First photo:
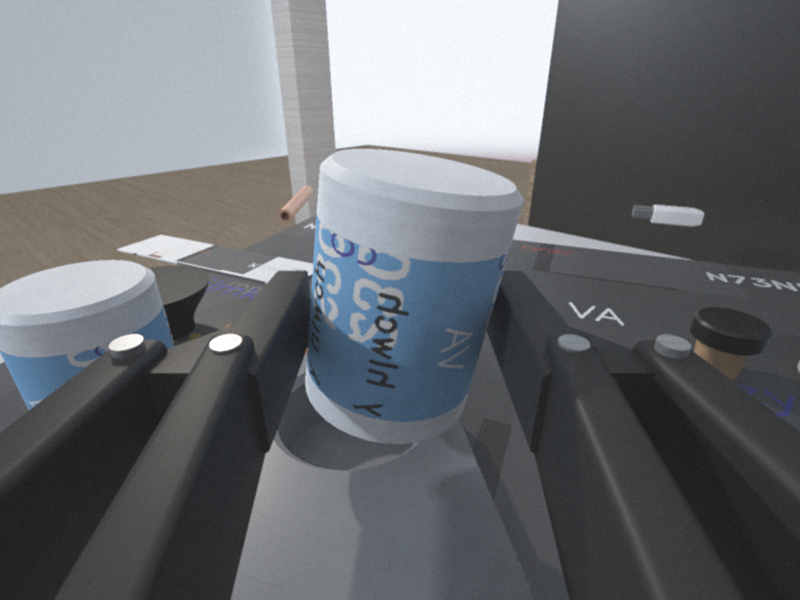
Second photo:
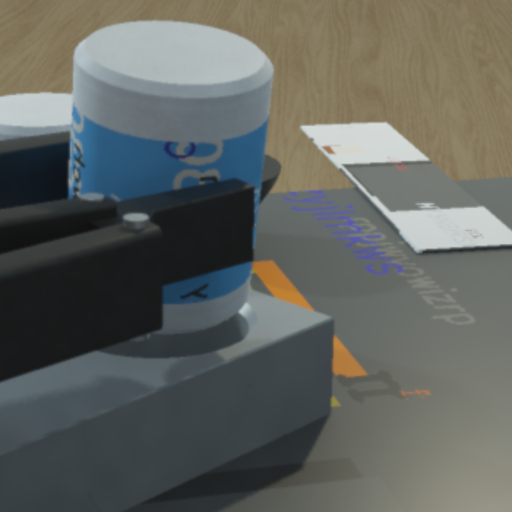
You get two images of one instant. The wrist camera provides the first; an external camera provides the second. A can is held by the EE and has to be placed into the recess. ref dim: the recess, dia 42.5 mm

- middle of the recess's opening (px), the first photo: (352, 405)

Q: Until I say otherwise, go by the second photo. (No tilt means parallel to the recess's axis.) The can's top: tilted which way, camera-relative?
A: Toward the camera.

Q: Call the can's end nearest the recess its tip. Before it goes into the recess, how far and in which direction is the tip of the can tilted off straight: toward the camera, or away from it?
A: 8.0° away from the camera
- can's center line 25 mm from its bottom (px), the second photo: (164, 190)
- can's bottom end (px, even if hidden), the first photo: (385, 389)
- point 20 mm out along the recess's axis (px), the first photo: (348, 346)
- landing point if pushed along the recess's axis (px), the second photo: (157, 338)
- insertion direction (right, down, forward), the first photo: [0.00, 0.89, 0.45]
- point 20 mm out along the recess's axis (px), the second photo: (157, 237)
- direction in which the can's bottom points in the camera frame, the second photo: [-0.10, 0.86, 0.51]
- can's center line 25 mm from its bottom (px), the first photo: (400, 305)
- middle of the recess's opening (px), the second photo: (158, 319)

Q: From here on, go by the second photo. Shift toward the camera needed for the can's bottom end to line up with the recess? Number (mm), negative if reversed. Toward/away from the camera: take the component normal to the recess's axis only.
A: -11.8

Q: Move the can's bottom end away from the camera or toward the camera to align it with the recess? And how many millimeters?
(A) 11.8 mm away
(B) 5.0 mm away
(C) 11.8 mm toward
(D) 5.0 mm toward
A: A
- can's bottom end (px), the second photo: (157, 292)
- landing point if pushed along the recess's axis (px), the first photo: (386, 422)
